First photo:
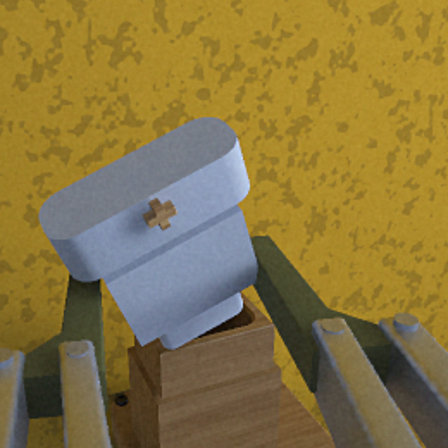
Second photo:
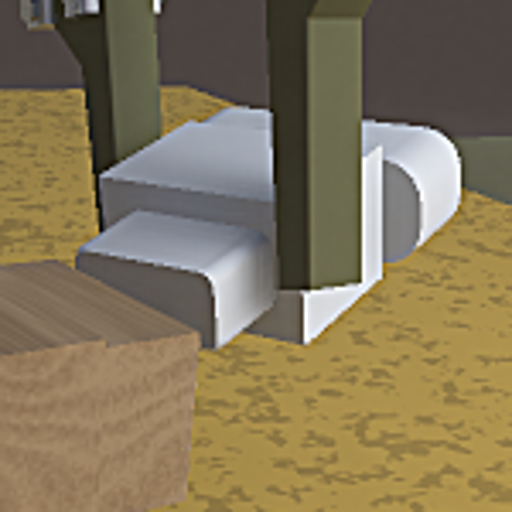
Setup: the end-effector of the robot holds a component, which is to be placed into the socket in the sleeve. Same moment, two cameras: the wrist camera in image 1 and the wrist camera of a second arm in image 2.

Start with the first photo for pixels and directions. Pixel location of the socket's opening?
[201, 316]
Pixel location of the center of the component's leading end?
[197, 315]
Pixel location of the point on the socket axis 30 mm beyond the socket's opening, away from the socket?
[201, 231]
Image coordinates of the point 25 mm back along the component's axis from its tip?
[174, 262]
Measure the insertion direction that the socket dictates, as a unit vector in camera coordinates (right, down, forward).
[0.06, 0.92, 0.38]
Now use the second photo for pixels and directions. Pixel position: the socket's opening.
[119, 373]
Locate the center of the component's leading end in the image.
[144, 300]
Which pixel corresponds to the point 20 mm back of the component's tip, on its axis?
[215, 248]
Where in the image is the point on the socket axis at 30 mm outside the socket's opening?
[279, 345]
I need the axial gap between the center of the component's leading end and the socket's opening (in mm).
7
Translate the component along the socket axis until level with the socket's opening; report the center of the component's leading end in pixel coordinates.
[102, 306]
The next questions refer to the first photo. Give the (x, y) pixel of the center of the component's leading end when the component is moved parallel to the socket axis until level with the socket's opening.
[197, 336]
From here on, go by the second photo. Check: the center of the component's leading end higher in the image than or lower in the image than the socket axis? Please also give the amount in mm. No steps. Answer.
10 mm higher
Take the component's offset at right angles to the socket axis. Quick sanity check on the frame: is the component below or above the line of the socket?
Above
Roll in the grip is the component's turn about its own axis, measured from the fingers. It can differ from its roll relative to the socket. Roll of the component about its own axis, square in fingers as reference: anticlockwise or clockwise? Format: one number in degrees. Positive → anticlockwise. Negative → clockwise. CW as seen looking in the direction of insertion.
16
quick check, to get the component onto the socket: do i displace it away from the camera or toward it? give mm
toward the camera, 2 mm
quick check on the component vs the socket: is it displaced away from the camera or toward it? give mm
away from the camera, 2 mm
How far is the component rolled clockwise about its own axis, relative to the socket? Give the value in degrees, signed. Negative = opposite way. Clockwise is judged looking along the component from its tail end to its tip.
0
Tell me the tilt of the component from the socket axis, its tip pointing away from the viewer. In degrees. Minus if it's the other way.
-16
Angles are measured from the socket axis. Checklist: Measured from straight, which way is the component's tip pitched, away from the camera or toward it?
The tip is pitched 16° toward the camera.
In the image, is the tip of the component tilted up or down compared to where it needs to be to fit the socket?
down
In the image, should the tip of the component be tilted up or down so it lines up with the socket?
up
